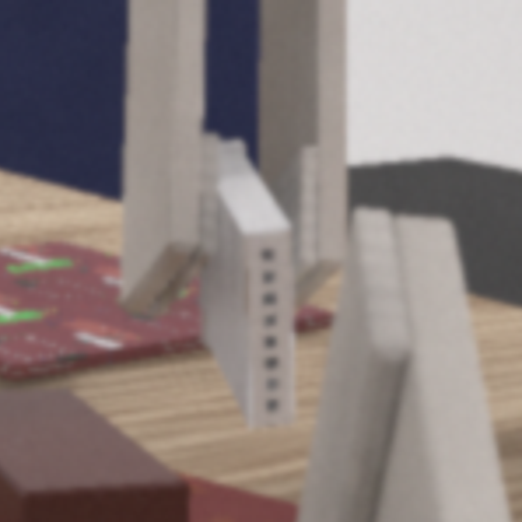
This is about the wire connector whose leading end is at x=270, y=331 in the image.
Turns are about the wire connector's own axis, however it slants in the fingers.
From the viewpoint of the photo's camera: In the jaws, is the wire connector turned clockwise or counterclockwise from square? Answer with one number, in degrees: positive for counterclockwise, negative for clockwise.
14.0
